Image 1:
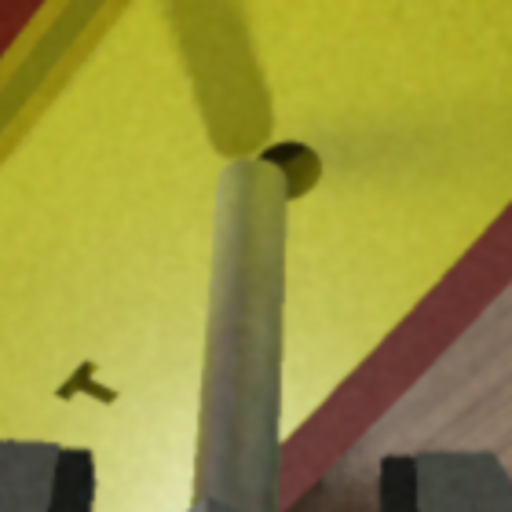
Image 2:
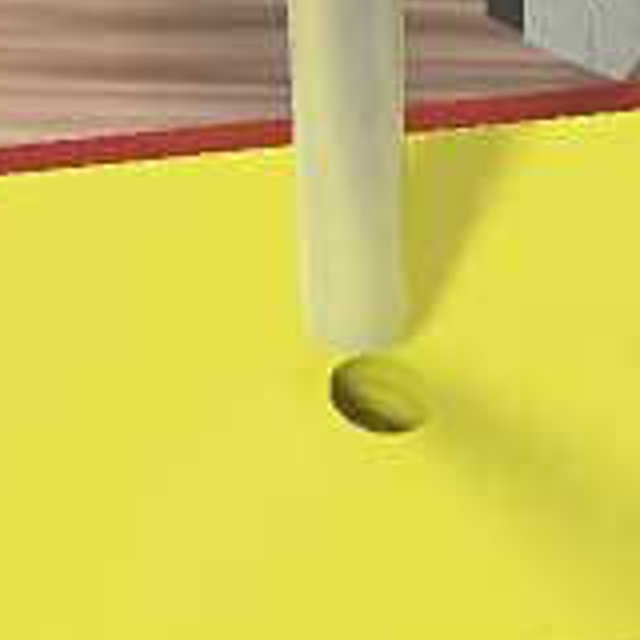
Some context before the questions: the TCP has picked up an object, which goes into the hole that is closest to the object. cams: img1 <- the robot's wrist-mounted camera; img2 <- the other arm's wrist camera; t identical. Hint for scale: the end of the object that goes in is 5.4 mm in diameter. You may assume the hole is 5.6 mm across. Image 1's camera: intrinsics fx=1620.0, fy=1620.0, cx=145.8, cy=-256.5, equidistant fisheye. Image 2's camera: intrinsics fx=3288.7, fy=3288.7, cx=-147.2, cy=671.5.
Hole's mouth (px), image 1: (286, 171)
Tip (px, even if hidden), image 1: (252, 179)
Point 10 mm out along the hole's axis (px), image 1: (306, 244)
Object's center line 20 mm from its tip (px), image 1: (241, 374)
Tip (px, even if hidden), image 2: (356, 323)
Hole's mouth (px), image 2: (381, 393)
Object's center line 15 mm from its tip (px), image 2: (349, 123)
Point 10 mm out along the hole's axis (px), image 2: (422, 264)
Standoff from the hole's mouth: 2.3 mm
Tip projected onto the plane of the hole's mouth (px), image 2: (347, 352)
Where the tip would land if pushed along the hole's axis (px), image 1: (248, 162)
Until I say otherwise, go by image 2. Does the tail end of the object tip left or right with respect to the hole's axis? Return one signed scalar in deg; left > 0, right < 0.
12
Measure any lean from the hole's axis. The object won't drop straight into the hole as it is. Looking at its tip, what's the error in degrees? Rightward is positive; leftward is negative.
+12°
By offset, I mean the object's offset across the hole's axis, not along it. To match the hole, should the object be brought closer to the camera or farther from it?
Closer
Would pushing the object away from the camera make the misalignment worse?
Yes
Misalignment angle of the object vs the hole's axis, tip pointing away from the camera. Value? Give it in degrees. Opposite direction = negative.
4
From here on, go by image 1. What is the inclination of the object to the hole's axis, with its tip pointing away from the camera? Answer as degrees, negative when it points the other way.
-7
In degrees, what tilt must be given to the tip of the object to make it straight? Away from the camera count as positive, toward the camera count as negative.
+7°
